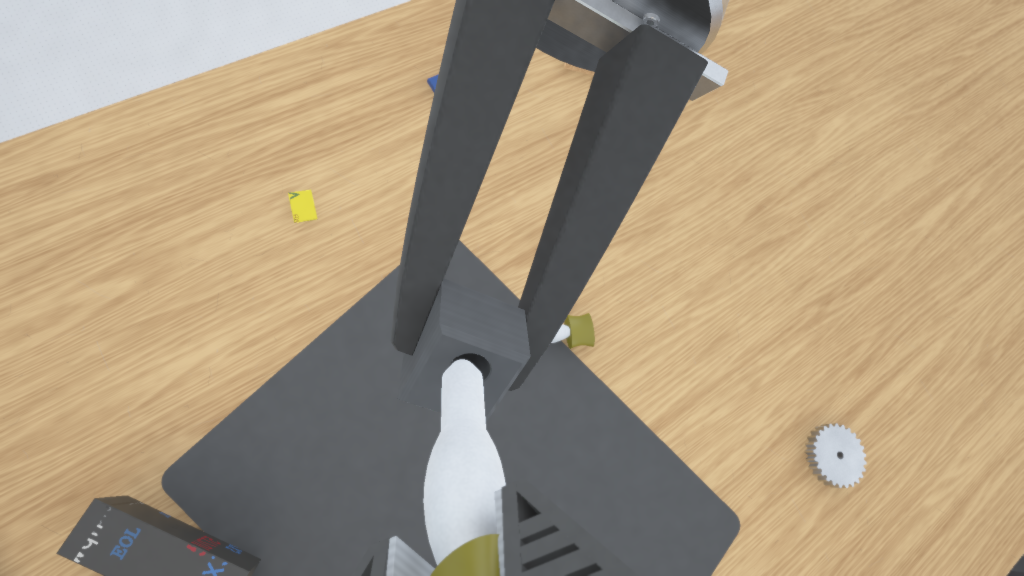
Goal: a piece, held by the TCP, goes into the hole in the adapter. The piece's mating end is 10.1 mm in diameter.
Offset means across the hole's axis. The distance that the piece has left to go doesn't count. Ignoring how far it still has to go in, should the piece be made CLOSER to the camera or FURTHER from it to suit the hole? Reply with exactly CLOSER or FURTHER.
FURTHER

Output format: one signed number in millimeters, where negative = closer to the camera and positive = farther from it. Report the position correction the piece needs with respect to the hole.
3.3

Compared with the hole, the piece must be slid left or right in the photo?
Right

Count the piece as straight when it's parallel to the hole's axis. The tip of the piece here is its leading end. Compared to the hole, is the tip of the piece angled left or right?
Left.

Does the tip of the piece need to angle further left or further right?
Further right

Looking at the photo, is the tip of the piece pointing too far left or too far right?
It's pointing too far left.
